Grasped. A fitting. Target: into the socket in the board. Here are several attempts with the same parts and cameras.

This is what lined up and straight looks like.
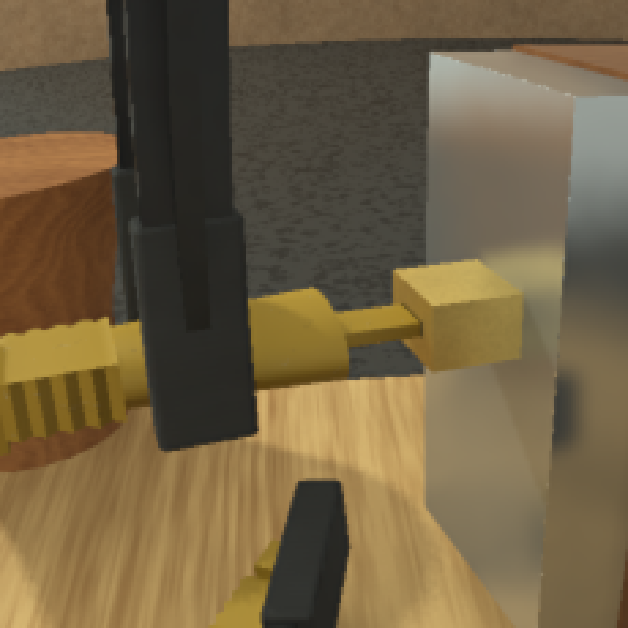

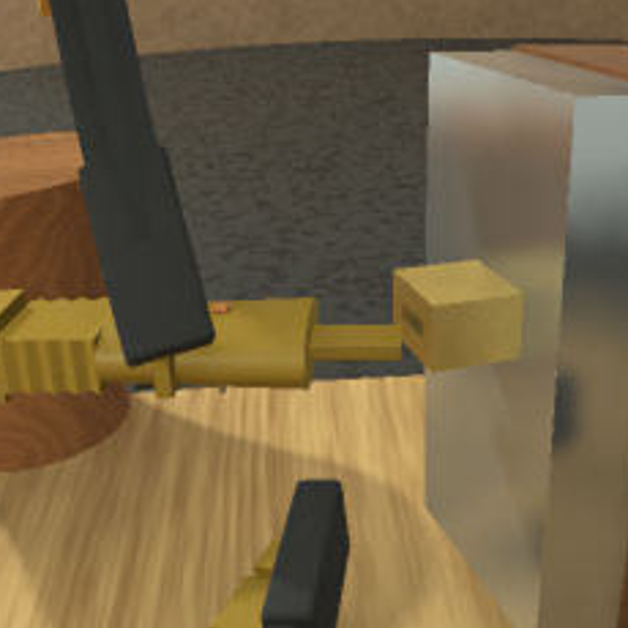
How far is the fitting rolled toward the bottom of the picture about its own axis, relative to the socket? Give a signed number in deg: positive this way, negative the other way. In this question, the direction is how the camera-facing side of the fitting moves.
-1

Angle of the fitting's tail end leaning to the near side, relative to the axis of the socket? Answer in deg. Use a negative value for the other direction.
-19

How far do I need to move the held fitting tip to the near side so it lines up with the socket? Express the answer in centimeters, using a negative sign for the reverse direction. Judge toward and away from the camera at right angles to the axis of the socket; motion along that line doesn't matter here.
-0.13
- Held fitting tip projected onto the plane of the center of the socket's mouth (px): x=417, y=339
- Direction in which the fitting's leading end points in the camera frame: [0.99, 0.00, 0.11]

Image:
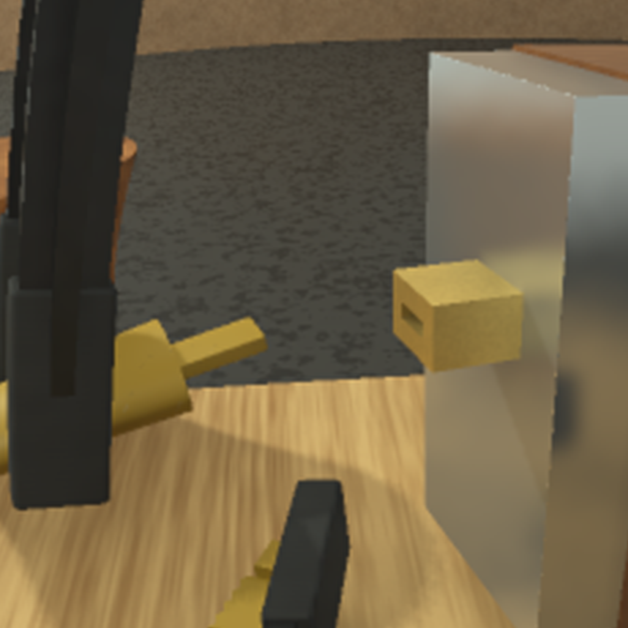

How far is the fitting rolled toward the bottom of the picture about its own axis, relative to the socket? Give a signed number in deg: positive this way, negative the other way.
0

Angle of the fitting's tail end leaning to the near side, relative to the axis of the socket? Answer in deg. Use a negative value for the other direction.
-1

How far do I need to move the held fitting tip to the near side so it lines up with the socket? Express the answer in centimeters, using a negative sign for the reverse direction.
0.32
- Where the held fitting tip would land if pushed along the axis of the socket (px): x=403, y=311
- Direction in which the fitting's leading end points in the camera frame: [0.86, -0.35, 0.36]

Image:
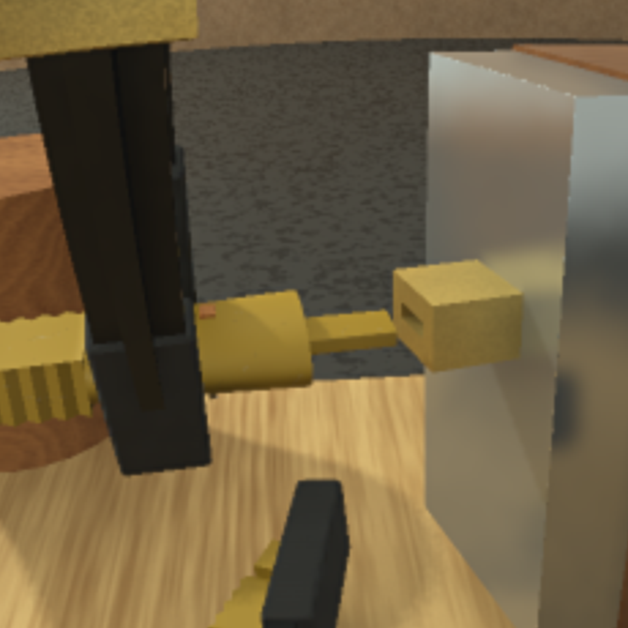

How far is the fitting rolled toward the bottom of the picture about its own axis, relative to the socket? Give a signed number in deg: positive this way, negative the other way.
1

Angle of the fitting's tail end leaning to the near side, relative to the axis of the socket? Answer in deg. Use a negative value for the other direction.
-8

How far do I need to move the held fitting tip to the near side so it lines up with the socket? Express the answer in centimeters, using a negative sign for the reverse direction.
-0.20
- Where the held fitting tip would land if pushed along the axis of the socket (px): x=416, y=323
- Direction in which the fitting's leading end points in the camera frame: [0.95, -0.12, 0.30]

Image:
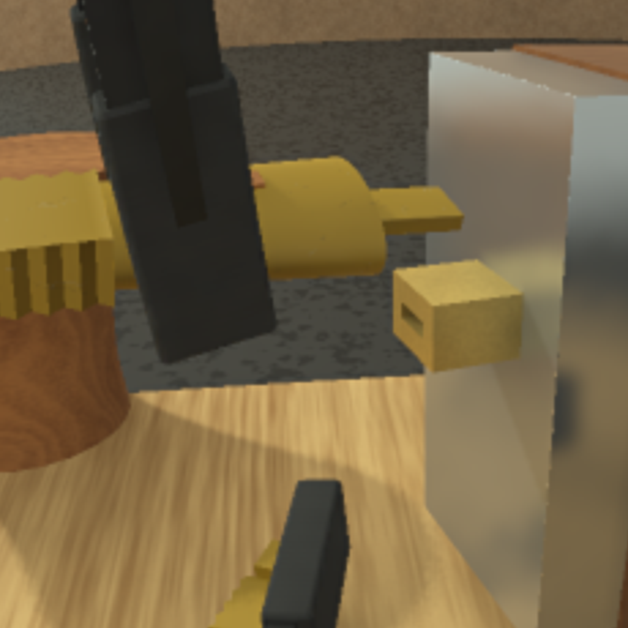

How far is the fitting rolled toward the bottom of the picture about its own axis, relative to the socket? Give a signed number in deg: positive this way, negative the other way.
13

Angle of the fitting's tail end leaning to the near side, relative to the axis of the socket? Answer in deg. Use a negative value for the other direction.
3

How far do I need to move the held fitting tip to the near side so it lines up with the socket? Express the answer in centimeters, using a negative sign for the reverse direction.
-2.16
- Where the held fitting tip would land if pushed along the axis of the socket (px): x=452, y=207
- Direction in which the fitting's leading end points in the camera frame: [0.87, -0.15, 0.47]

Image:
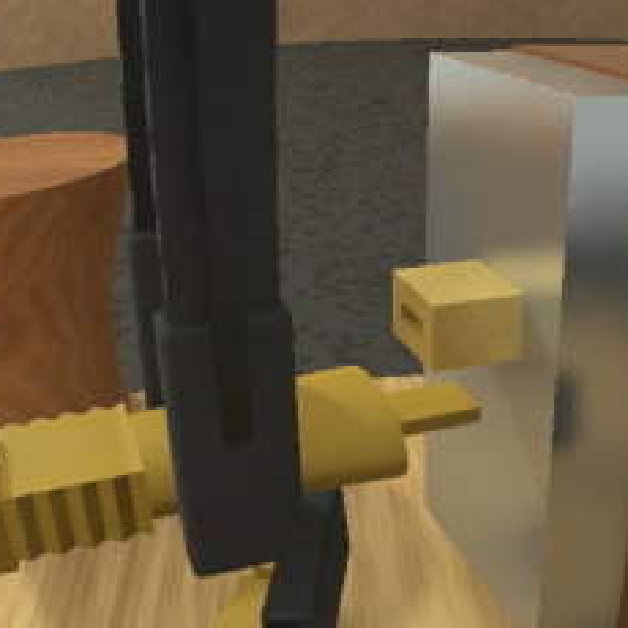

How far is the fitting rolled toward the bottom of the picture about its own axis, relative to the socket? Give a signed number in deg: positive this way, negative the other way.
1

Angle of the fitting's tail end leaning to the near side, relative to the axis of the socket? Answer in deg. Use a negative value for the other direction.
2

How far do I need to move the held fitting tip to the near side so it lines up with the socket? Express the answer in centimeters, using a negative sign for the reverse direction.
-1.82
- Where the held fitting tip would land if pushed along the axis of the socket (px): x=468, y=400
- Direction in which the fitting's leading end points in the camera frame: [0.88, -0.19, 0.44]

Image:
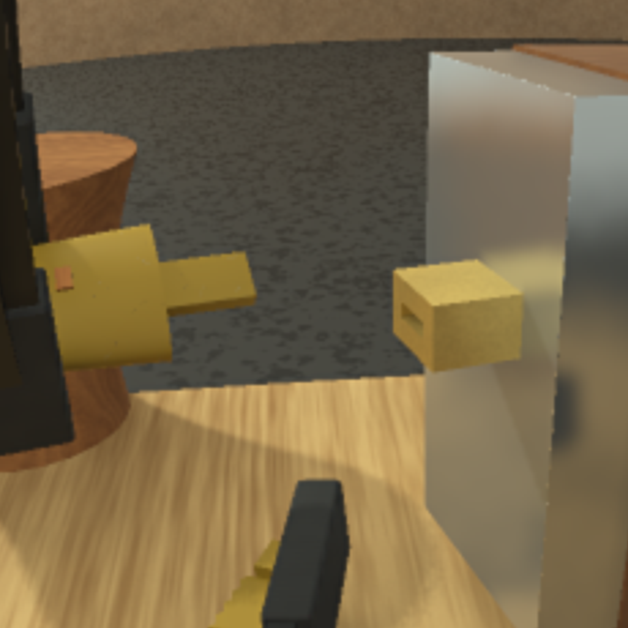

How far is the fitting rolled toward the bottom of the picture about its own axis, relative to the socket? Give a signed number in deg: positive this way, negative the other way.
32

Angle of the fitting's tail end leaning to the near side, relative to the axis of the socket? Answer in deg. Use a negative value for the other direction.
0

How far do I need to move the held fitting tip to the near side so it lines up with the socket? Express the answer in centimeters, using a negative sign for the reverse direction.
0.14
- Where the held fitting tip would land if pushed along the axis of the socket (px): x=400, y=258
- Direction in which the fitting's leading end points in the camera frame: [0.89, -0.17, 0.42]

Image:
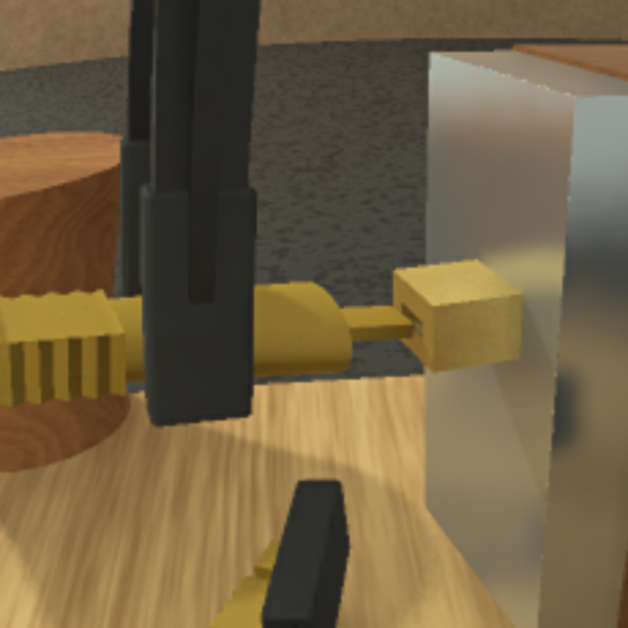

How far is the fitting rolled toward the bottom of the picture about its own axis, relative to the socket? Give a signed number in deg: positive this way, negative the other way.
0

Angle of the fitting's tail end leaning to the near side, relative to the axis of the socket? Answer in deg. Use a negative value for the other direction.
8

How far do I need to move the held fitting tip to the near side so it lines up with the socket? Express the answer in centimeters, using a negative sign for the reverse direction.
0.22
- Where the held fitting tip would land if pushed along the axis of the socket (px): x=407, y=320
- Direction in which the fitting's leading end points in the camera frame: [0.83, -0.10, 0.54]
